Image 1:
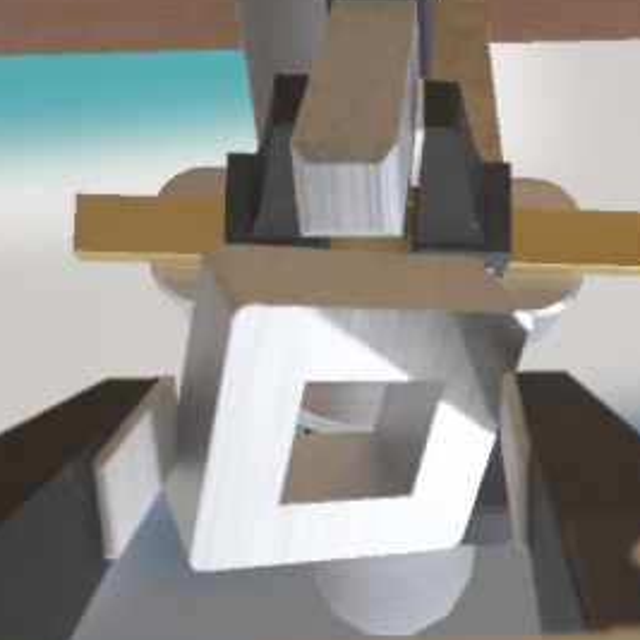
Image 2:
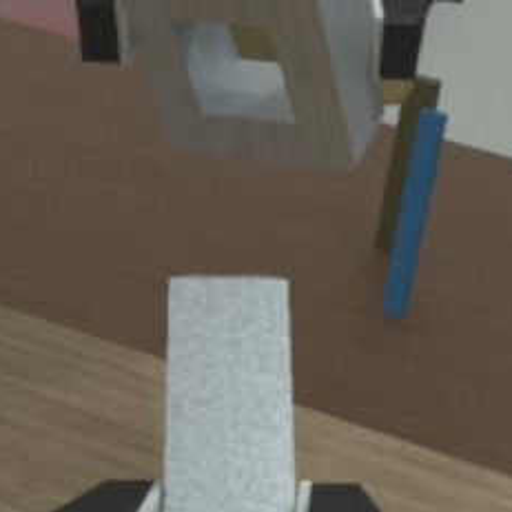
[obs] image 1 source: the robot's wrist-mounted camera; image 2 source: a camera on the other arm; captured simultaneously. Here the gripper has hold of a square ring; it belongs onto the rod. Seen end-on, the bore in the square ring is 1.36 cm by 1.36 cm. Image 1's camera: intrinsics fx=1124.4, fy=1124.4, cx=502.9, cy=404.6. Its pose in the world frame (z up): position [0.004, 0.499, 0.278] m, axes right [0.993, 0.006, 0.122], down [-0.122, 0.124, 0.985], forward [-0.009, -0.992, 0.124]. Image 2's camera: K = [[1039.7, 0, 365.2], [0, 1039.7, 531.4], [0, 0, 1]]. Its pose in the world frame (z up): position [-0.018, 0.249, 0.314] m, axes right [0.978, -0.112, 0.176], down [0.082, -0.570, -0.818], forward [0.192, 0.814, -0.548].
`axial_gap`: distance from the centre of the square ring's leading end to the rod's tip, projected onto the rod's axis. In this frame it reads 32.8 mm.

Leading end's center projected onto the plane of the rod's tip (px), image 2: (236, 288)
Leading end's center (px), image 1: (323, 376)
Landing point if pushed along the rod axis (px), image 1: (353, 213)
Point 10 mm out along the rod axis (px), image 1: (337, 239)
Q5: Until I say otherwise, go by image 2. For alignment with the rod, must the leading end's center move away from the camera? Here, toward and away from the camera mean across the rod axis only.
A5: Yes
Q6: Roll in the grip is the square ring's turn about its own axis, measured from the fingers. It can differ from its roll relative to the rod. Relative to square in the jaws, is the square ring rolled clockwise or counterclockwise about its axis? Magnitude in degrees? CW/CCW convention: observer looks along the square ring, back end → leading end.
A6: Clockwise, 17°
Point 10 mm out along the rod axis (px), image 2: (229, 230)
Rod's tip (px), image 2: (230, 300)
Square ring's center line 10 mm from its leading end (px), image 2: (266, 22)
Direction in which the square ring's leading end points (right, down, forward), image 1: [-0.43, -0.56, 0.71]
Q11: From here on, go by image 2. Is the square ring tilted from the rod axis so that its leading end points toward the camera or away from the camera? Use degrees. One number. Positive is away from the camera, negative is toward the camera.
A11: 0
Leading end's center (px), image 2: (234, 72)
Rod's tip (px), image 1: (346, 197)
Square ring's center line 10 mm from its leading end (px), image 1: (358, 435)
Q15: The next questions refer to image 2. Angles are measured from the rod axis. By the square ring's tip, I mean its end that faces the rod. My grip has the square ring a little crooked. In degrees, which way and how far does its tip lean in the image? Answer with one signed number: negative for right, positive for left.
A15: 25°
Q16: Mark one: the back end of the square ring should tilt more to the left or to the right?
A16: left
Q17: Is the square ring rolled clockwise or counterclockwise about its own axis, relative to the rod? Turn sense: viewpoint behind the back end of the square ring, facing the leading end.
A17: Clockwise
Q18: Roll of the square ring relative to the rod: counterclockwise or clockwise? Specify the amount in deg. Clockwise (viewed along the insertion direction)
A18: Clockwise, 17°
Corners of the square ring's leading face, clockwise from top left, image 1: (202, 240), (484, 256), (418, 482), (162, 497)
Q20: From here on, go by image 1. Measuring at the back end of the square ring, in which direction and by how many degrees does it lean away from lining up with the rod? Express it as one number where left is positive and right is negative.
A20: -24°
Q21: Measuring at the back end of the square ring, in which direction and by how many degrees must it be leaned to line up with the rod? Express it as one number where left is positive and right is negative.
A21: +24°
